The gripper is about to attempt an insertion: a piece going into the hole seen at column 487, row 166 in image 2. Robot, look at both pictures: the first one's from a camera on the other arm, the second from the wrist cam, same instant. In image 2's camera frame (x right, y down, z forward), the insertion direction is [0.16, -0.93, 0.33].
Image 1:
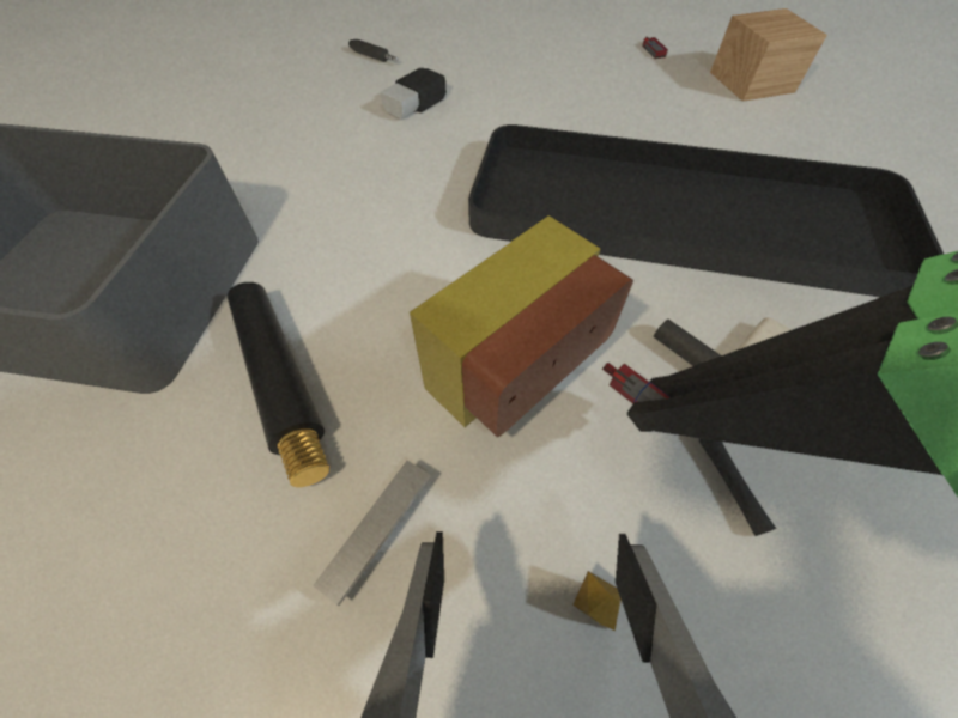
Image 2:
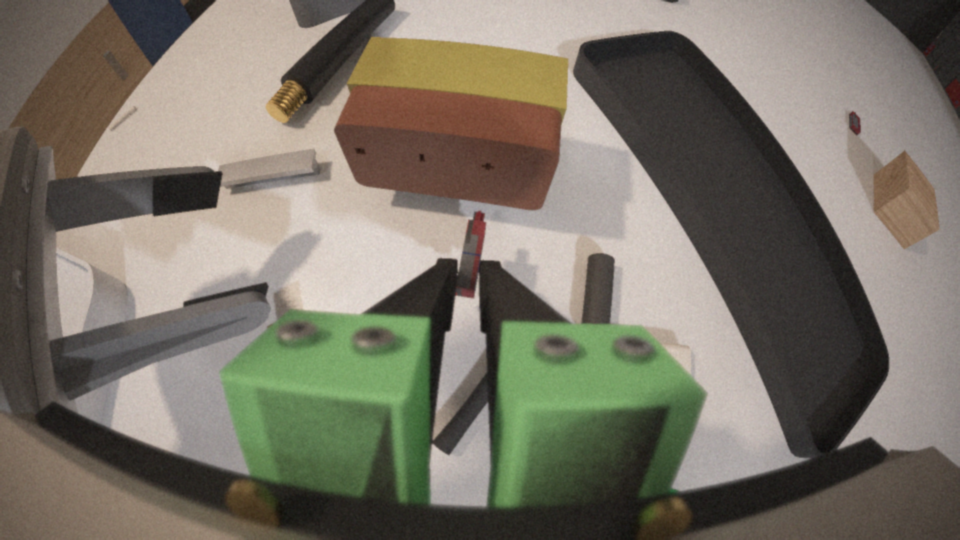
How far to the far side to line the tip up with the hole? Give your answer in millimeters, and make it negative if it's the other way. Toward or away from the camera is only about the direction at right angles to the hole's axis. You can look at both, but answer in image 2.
-13.9
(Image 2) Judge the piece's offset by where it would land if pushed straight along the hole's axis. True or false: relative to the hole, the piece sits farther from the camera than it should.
True
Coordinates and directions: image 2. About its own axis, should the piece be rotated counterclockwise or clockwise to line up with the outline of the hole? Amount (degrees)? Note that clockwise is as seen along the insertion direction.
Can't tell exactly from this view: probably between 24° clockwise and 12° counterclockwise. I'd look again from closer, or from another side.
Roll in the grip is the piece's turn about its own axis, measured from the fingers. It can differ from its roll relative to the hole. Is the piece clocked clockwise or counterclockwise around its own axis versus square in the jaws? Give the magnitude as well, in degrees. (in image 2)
Unclear from this view: probably between 26° clockwise and 10° counterclockwise. A closer look or another angle would help.
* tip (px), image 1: [605, 365]
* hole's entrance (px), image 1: [592, 329]
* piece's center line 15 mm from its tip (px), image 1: [634, 388]
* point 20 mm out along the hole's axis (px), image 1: [633, 359]
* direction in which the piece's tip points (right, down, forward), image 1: [-0.69, -0.61, 0.40]
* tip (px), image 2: [479, 213]
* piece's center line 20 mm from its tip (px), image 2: [470, 264]
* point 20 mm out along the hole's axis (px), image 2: [478, 218]
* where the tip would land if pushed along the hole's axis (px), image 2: [484, 187]
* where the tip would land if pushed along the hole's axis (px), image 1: [584, 350]
